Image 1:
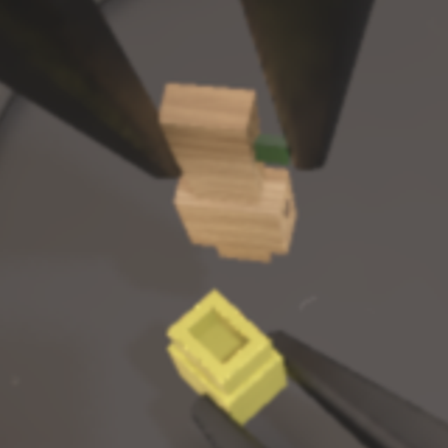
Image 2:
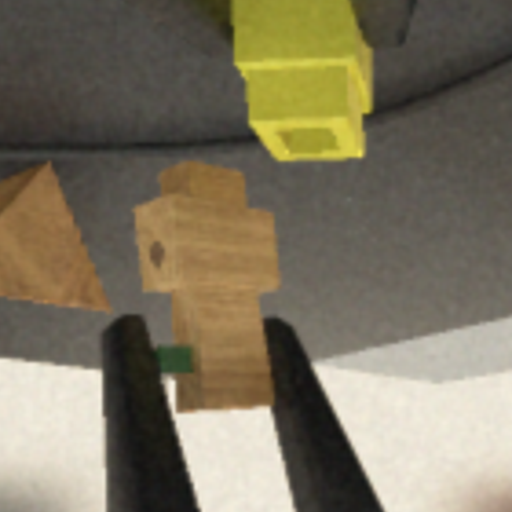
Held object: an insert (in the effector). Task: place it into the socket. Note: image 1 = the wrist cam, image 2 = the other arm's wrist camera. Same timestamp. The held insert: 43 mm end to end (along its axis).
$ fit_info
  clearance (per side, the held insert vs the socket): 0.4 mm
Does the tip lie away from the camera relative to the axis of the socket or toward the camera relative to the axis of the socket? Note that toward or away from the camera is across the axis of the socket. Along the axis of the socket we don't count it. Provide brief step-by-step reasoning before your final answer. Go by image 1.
Image 1: tip at (248, 244), socket at (218, 335)
Image 2: tip at (201, 171), socket at (309, 142)
Let g be the gap along the axis, d the offset away from image 1's camera, and s the offset to the right in image 1
s ≈ 12.9 mm
In image 1 it looks 18.0 mm out along the axis: 0.53 g + 0.85 d - 0.06 s = 18.0
In image 2 it looks 5.2 mm out along the axis: 0.96 g + 0.27 d - 0.1 s = 5.2
Solving: g = 0.7 mm, d = 21.7 mm
Answer: Away

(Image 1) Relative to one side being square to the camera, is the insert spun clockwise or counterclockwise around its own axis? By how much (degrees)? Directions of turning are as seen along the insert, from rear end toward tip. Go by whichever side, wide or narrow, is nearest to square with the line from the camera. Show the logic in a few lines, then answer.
Across its tip, its midline runs from (225, 242) to (272, 247)
Square to the camera, that would run from (225, 252) to (271, 237)
So it's rolled about 27° clockwise
Answer: Clockwise, 27 degrees

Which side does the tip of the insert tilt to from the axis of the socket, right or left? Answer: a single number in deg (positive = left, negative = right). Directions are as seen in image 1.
-4

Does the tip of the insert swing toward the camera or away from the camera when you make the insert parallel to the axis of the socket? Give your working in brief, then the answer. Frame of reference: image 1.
Tip at (248, 244)
30 mm back along its center line: (221, 157)
If it were straight, that would be at (228, 149)
The difference has a component of 5.3 px toward the camera
At about 4.05 px/mm, that's 5.3 / 4.05 = 1.3 mm
Its rear end leans asin(1.3 / 30) = 2° that way, so its tip points away from the camera
Answer: Toward

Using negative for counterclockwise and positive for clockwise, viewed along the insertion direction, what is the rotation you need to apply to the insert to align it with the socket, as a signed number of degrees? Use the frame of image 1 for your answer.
+35°

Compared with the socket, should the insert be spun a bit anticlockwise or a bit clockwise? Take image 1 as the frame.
clockwise

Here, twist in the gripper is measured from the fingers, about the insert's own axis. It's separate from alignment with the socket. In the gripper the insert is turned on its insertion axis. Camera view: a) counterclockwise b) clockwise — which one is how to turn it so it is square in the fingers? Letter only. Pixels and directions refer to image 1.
a

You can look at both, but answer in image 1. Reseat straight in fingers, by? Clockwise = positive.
-10°

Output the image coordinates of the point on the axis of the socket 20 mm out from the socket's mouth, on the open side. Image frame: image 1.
(201, 286)

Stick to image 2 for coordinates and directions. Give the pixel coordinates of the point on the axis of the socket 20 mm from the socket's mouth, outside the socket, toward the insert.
(312, 266)

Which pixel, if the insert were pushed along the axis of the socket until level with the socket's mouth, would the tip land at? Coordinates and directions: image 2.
(201, 168)

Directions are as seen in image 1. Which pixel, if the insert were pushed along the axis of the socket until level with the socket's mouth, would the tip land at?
(249, 246)

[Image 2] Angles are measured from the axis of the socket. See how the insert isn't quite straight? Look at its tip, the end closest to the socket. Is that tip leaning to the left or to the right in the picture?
Left
